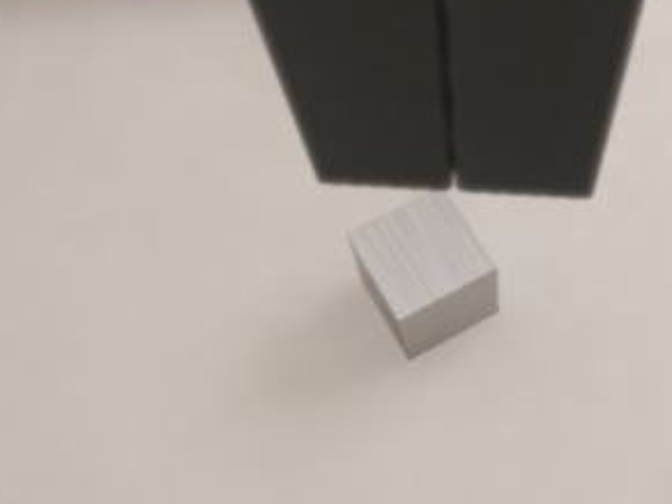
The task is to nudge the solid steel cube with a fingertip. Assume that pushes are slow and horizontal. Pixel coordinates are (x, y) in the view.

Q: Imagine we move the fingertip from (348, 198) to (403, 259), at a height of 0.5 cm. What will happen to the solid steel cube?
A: It slides along with almost no turn.
